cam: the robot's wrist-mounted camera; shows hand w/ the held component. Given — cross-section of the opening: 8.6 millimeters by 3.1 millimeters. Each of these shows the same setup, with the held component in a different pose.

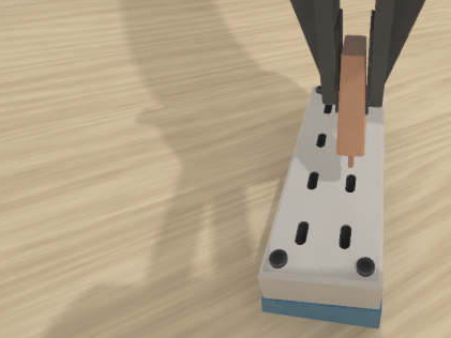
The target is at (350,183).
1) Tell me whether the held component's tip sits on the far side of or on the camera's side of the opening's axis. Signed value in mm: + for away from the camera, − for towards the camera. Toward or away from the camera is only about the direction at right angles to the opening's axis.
0
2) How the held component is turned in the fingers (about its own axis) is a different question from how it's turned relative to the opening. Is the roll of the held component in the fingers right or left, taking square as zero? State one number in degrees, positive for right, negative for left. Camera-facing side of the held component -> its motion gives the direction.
0.0
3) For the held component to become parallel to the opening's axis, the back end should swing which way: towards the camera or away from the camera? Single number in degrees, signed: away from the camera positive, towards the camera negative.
0.0
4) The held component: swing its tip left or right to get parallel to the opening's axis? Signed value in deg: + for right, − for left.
0.0
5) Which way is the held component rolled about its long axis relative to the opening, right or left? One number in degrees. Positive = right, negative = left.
0.0
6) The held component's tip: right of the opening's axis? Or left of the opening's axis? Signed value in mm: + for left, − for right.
0
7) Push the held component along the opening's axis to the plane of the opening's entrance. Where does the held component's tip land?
(350,183)

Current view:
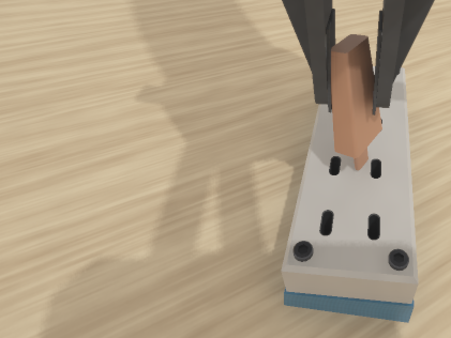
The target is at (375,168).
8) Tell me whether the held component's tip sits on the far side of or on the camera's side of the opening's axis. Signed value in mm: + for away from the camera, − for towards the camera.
1
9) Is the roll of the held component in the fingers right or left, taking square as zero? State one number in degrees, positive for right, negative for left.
-26.8
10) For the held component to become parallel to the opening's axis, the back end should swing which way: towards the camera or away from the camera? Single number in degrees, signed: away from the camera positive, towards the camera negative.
-6.3
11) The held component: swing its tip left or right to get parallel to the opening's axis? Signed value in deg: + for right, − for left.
-7.1
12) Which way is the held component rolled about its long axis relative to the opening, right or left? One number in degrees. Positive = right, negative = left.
-26.4
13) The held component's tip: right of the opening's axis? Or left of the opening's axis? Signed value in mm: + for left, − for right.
5
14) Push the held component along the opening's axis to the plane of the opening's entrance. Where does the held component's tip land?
(361,165)

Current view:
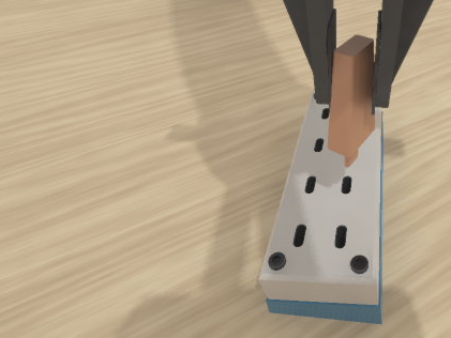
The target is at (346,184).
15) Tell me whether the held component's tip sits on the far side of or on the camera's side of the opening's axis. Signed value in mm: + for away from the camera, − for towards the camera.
-3
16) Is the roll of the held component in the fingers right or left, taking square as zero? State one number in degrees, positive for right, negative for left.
-26.8
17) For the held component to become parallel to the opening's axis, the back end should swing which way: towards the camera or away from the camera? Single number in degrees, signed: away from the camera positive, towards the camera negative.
0.8
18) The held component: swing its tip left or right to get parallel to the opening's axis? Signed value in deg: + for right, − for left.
5.8
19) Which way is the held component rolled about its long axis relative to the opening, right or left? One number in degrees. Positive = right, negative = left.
-26.8
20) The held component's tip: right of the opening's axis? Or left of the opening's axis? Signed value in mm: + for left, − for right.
-3
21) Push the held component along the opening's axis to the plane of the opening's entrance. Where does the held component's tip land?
(354,189)

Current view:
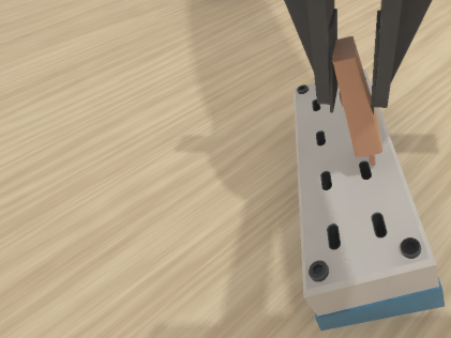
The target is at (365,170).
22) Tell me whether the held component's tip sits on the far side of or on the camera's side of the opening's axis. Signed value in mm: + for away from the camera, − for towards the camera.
2
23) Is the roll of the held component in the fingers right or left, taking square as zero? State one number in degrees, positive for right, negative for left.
7.2
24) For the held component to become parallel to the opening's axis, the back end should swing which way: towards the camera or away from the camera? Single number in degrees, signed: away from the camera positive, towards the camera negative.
0.0
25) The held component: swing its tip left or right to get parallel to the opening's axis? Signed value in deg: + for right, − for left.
0.0
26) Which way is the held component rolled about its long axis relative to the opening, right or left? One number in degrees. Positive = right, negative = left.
-6.3
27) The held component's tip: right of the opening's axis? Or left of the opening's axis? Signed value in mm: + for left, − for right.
-4
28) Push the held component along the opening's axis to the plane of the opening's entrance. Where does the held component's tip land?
(373,162)

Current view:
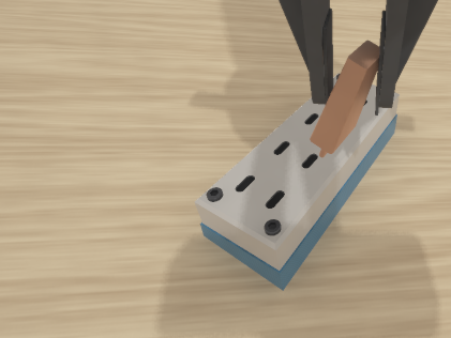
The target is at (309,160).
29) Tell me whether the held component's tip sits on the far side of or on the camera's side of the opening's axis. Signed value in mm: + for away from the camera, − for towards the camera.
-11
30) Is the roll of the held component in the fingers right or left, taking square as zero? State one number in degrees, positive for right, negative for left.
-24.8
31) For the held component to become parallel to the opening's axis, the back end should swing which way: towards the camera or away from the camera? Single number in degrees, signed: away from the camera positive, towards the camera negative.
8.5
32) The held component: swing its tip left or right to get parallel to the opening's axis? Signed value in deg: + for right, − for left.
14.0
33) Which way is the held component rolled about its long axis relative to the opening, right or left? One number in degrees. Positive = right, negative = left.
0.7
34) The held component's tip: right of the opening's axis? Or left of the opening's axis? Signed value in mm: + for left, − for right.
-6
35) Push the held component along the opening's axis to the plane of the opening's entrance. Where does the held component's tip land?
(325,179)

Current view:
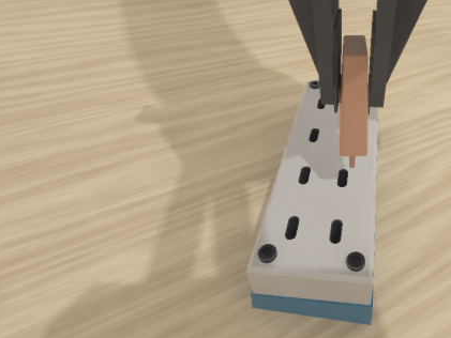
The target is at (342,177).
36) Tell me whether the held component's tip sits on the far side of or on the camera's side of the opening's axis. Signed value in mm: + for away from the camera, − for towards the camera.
0
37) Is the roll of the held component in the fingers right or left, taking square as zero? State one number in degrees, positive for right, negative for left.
6.4
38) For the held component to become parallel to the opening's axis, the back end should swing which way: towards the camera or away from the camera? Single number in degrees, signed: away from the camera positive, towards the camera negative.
0.0
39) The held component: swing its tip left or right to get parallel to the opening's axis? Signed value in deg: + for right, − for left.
0.0
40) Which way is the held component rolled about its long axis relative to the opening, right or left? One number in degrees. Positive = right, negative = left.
6.4
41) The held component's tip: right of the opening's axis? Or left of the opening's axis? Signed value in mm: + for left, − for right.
-3
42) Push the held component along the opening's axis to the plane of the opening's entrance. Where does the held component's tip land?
(351,178)

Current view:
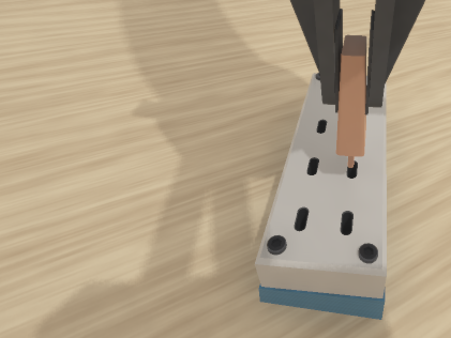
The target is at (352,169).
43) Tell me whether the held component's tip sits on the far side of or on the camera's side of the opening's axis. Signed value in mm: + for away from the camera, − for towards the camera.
0
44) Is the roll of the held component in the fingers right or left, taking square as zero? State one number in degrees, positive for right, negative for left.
0.0
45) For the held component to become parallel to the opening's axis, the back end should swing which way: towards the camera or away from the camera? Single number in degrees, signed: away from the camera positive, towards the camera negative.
0.0
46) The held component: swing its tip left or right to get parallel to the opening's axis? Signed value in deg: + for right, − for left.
-0.2
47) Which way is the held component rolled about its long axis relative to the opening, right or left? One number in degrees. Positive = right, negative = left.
0.0
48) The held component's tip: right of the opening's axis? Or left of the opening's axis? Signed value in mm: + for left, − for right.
0
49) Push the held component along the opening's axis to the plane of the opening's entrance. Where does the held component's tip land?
(351,169)

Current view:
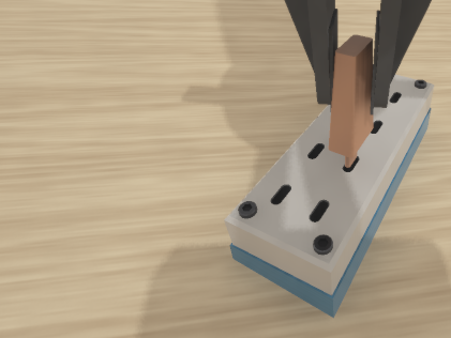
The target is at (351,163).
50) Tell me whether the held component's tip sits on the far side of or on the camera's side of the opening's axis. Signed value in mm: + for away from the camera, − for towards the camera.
0
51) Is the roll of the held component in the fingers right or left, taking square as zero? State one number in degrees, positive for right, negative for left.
-21.3
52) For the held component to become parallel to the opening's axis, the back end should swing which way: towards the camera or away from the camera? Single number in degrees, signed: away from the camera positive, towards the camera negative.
-0.2
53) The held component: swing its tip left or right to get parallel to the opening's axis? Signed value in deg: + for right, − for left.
0.2
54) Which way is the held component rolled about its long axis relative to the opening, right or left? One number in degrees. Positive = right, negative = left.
0.0
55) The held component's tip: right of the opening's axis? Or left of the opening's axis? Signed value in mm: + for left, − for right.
0
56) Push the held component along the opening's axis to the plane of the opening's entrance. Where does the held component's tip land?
(350,163)
